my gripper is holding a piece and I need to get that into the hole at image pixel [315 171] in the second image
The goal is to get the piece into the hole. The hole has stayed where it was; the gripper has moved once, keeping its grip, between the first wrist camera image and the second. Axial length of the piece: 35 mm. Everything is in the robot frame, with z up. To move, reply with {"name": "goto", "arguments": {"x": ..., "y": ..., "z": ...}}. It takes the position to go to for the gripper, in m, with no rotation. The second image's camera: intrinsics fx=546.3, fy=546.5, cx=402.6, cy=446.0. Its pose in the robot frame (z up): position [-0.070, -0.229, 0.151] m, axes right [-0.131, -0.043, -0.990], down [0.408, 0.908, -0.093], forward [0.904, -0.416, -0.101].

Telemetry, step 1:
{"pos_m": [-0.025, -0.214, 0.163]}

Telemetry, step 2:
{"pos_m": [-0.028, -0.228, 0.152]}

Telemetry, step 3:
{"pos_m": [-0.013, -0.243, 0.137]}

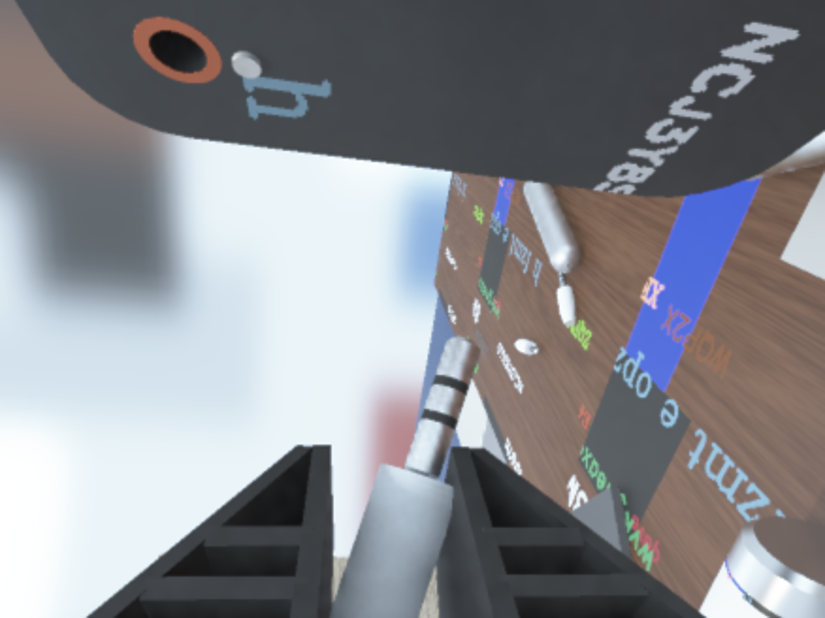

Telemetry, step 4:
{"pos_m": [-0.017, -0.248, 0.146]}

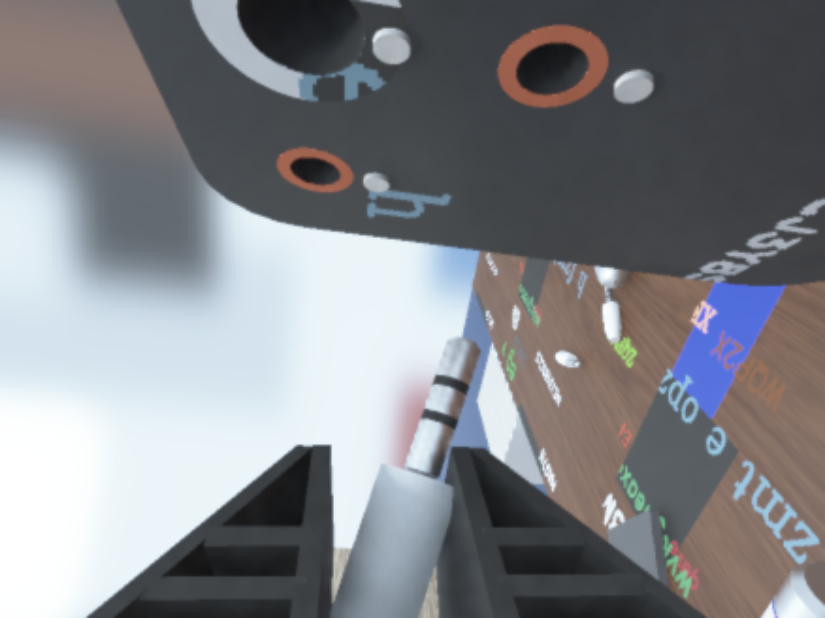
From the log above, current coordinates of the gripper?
[-0.017, -0.248, 0.146]
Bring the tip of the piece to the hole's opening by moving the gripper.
{"name": "goto", "arguments": {"x": -0.030, "y": -0.253, "z": 0.161}}
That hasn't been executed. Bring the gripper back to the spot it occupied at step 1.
{"name": "goto", "arguments": {"x": -0.025, "y": -0.214, "z": 0.163}}
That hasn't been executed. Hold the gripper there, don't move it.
{"name": "goto", "arguments": {"x": -0.017, "y": -0.248, "z": 0.146}}
